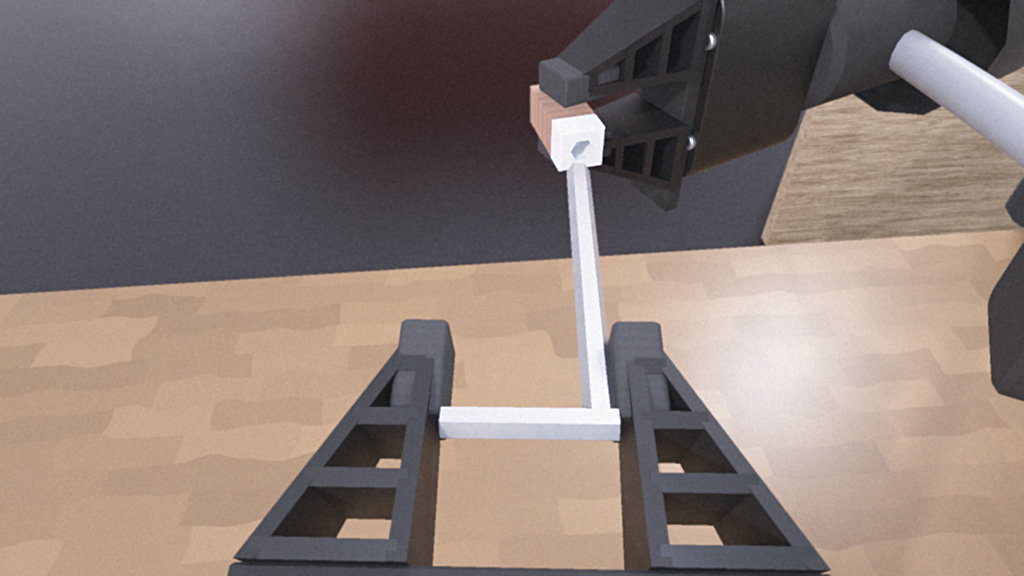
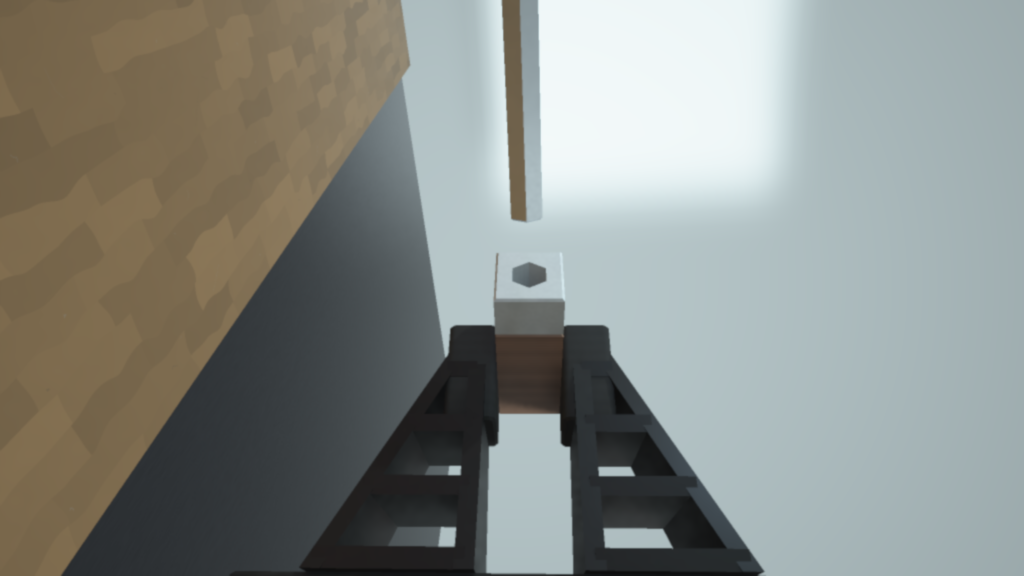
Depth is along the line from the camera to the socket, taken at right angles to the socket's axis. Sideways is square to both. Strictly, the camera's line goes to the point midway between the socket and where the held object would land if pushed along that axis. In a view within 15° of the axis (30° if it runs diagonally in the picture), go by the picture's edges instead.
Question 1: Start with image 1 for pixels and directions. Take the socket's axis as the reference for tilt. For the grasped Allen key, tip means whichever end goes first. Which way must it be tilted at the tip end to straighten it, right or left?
left
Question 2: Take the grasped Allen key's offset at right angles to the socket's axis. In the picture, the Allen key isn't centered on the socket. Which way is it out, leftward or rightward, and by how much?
Leftward, 3.9 mm
